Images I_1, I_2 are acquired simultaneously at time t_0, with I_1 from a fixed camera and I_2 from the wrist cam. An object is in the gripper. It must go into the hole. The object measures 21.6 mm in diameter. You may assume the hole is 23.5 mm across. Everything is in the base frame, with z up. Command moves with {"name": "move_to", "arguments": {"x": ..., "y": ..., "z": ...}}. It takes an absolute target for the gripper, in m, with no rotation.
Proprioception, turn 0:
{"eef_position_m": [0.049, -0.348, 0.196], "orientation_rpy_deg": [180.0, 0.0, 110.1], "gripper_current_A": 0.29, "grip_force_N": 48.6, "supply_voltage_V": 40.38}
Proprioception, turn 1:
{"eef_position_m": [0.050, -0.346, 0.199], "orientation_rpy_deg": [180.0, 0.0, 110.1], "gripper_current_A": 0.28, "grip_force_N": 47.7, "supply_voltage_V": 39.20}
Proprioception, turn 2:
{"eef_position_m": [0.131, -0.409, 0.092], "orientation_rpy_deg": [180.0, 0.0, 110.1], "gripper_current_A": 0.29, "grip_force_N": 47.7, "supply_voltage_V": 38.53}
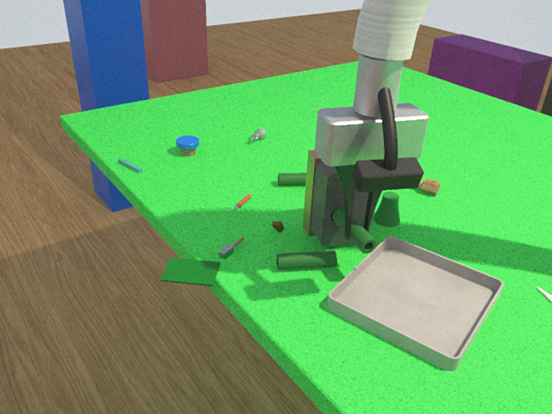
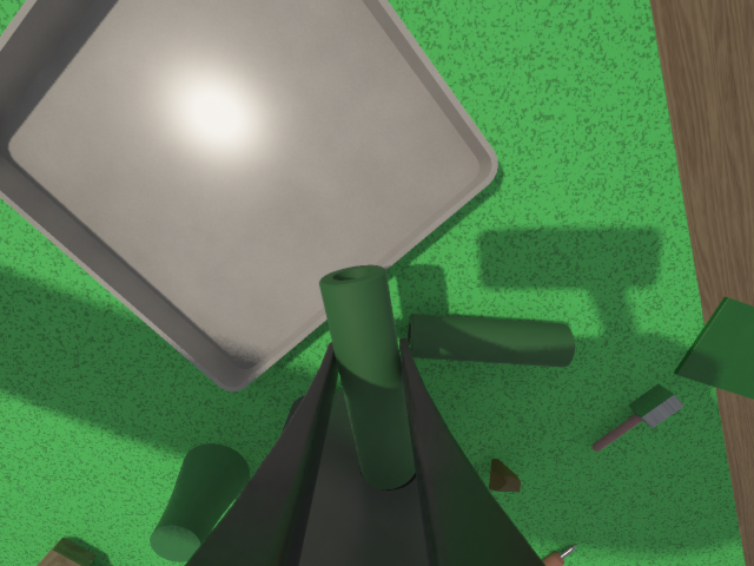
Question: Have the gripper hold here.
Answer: {"name": "move_to", "arguments": {"x": 0.131, "y": -0.409, "z": 0.092}}
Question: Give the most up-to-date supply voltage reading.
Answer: 38.53 V
